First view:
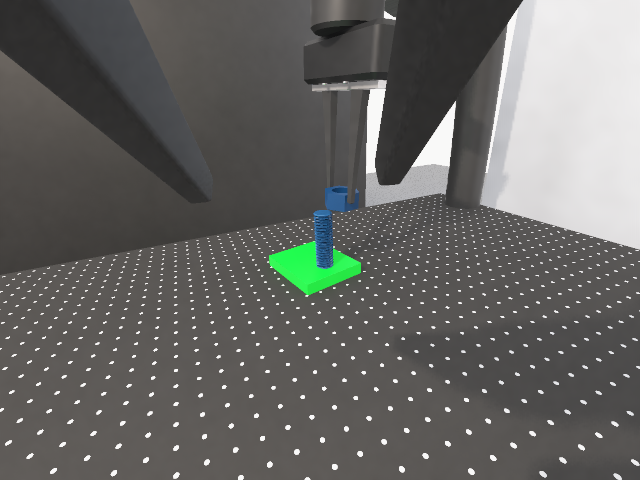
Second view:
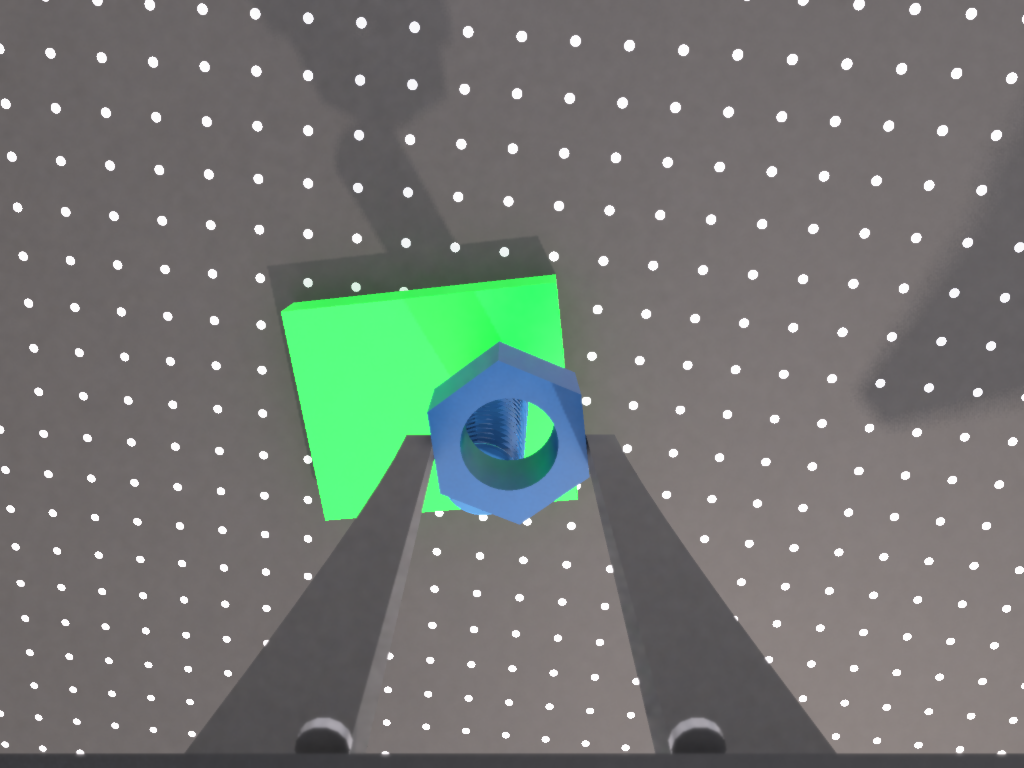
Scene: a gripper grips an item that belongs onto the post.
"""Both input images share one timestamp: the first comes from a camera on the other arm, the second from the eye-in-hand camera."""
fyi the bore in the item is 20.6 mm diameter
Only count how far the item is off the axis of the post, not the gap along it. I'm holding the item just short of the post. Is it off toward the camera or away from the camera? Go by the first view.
It's off away from the camera.
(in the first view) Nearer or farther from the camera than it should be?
farther
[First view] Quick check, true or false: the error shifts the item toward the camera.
False
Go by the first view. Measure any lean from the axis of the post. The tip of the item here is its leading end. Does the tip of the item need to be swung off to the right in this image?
Yes.
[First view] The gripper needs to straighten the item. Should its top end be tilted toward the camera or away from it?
away
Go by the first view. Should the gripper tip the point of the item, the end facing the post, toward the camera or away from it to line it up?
Toward the camera
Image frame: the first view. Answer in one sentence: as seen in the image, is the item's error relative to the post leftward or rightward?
Its error is rightward.
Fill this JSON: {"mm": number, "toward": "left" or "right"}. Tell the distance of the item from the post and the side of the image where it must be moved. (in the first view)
{"mm": 19.3, "toward": "left"}
